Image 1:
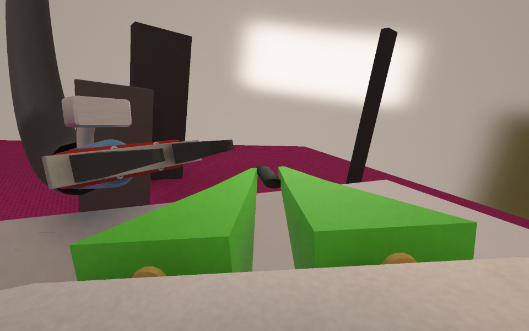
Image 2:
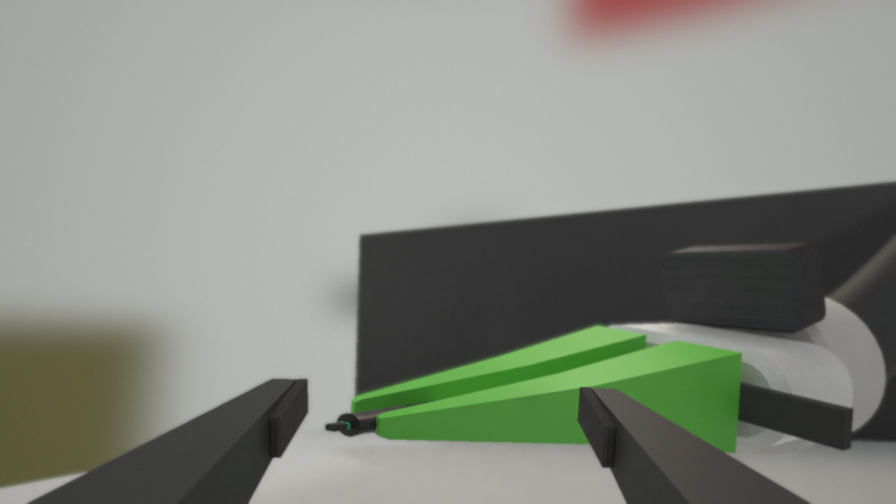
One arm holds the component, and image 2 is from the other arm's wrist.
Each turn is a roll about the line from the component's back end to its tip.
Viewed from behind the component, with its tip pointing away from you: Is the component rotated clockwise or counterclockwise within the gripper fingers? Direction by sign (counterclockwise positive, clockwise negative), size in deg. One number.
-11
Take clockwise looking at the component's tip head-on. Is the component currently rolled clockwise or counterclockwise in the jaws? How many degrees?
counterclockwise, 11°
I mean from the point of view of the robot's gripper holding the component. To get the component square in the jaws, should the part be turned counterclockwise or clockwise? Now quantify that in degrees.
counterclockwise, 11°
